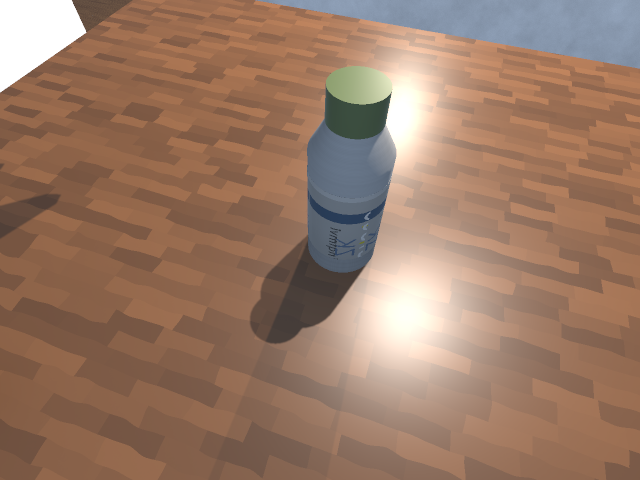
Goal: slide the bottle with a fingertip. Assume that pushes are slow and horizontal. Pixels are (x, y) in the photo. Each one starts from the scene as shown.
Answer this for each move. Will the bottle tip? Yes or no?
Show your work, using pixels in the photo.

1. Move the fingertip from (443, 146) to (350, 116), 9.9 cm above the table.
Center of mass: (347, 191)
The push is 9.9 cm up, and the edge of the base is 2.2 cm past the center of mass.
Tipping takes table friction over about 0.2, and most tables have more.
Answer: Yes

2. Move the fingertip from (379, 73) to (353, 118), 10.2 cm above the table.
Center of mass: (347, 191)
The push is 10.2 cm up, and the edge of the base is 2.2 cm past the center of mass.
Tipping takes table friction over about 0.2, and most tables have more.
Answer: Yes
